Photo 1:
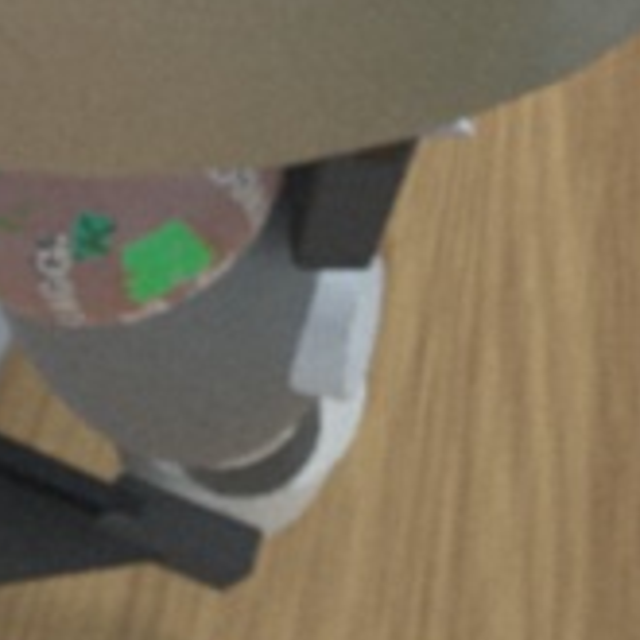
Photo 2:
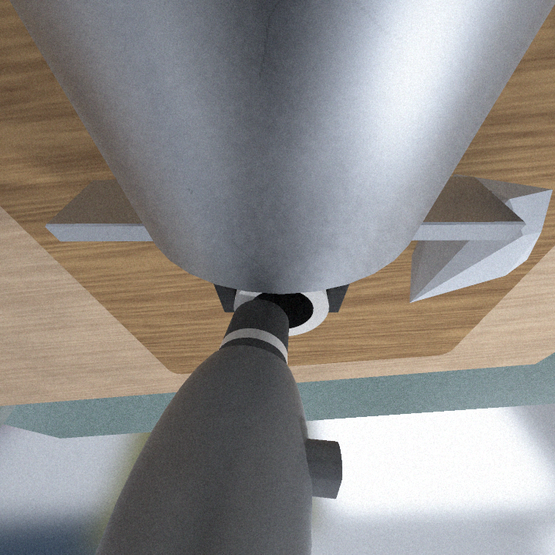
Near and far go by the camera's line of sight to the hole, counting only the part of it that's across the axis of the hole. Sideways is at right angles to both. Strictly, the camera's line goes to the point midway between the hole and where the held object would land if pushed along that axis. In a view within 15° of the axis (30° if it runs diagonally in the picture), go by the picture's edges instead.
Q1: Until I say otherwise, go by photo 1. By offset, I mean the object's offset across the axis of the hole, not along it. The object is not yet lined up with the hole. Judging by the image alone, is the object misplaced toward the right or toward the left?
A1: Toward the right
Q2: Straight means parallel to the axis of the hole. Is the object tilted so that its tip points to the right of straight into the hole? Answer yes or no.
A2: yes
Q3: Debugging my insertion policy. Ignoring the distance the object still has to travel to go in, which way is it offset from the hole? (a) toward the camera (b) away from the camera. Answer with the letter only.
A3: a
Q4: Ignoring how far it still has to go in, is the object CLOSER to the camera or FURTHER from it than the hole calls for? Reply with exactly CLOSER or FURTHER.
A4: CLOSER
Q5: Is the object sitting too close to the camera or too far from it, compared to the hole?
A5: Too close
